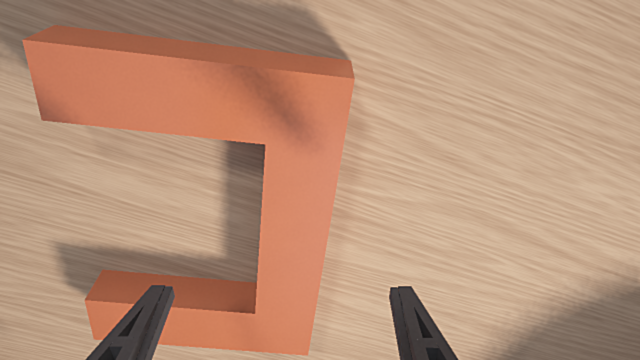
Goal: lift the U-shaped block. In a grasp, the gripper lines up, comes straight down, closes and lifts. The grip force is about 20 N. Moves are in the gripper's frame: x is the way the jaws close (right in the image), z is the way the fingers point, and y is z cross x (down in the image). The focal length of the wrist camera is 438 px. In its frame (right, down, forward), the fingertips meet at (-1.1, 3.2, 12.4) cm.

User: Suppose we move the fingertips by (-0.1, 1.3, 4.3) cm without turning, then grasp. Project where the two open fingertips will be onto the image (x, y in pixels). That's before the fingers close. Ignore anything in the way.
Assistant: (208, 229) and (368, 230)

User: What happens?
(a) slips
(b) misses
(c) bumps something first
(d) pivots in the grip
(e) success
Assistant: e
